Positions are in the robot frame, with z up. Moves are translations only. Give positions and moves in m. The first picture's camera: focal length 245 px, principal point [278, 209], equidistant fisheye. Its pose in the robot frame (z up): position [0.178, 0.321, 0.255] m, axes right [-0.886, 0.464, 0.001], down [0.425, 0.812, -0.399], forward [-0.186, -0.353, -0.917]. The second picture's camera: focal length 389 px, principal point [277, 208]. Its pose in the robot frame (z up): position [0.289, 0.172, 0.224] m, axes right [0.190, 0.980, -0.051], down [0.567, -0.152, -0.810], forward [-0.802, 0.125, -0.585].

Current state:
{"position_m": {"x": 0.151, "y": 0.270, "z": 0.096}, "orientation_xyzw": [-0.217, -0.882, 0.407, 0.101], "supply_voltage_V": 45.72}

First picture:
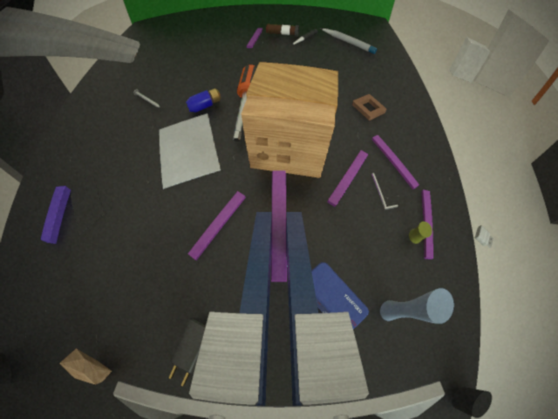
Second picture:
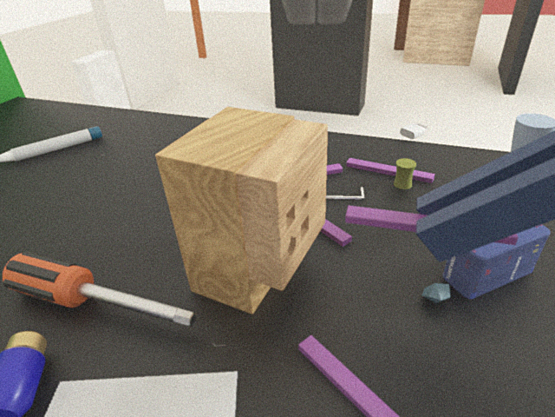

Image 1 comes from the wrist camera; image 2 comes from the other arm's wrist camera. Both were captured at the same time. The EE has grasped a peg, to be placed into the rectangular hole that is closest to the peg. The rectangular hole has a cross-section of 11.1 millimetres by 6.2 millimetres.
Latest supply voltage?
45.72 V
